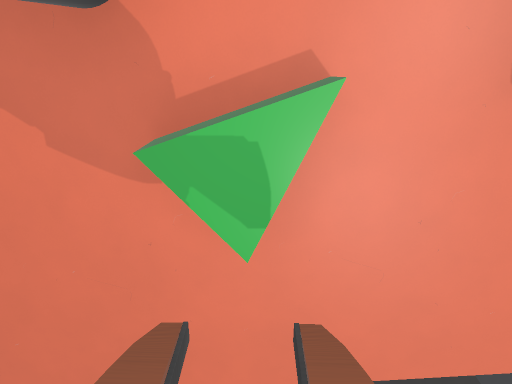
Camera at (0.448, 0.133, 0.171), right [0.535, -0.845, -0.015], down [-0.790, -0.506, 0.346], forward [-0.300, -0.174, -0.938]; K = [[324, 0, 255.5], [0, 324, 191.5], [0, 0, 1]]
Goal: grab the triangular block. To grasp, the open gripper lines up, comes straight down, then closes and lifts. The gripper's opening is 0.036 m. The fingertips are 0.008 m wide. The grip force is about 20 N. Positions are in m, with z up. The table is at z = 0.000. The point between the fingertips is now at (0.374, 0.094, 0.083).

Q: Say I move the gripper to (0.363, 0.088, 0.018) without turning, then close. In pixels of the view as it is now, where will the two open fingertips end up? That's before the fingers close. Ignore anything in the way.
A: (214, 259) and (280, 260)

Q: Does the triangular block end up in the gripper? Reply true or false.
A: false

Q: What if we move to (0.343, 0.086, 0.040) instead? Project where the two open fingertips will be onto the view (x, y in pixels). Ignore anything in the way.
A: (191, 313) and (262, 314)

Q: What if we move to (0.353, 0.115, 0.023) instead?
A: (158, 254) and (226, 255)

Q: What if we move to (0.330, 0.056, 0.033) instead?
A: (231, 346) and (296, 346)

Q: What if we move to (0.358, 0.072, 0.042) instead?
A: (231, 308) and (304, 309)

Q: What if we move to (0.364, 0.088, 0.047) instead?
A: (206, 293) and (284, 293)
